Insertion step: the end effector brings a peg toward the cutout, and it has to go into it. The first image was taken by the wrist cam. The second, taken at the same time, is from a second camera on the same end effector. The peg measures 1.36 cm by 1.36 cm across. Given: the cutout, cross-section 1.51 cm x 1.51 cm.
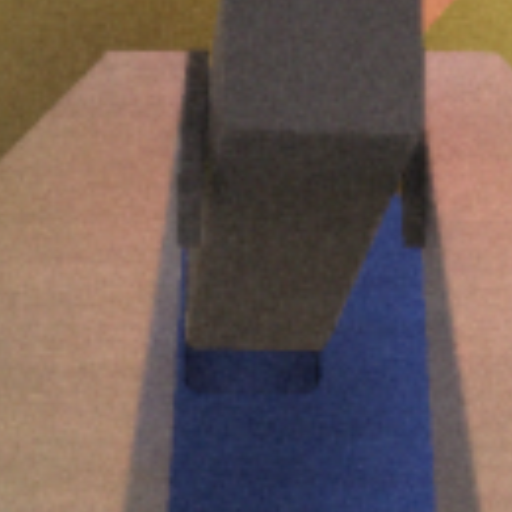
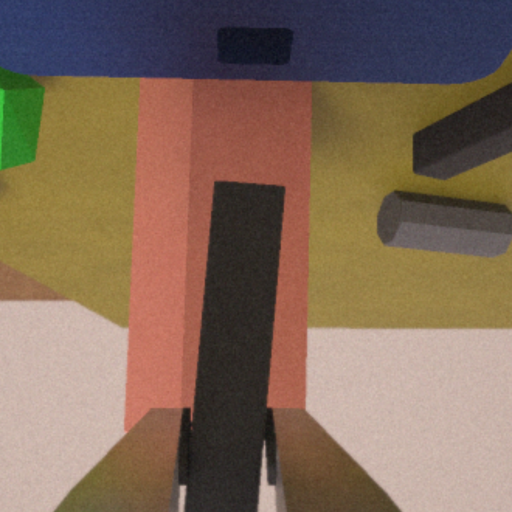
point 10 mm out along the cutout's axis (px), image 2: (253, 93)
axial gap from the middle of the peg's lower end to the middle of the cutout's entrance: 31 mm
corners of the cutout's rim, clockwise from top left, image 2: (217, 26), (294, 28), (288, 65), (217, 63)
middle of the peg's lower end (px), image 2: (249, 193)
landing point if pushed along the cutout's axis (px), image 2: (253, 42)
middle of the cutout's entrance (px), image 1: (252, 324)
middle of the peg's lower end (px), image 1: (257, 279)
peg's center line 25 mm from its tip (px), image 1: (277, 205)

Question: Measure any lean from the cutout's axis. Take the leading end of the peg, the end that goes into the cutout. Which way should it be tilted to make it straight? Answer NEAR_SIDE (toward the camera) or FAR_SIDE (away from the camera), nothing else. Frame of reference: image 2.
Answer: FAR_SIDE
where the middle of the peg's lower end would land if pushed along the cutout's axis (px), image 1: (254, 340)

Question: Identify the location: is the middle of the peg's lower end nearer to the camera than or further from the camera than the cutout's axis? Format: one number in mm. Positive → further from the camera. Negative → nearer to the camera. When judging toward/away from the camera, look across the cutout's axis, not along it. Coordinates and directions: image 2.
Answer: -2
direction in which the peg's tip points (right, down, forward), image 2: [0.09, -0.99, 0.08]
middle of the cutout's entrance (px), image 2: (254, 46)

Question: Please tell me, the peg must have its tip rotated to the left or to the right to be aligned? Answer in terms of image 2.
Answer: To the left.

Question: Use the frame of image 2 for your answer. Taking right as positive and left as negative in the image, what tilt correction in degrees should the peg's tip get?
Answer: -3°
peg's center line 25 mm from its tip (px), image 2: (237, 318)
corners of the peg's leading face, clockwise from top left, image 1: (188, 209), (327, 212), (328, 351), (185, 348)

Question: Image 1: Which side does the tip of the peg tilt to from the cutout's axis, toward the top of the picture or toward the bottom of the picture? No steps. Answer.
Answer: down

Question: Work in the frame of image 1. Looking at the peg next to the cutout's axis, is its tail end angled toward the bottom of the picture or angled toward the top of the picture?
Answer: up
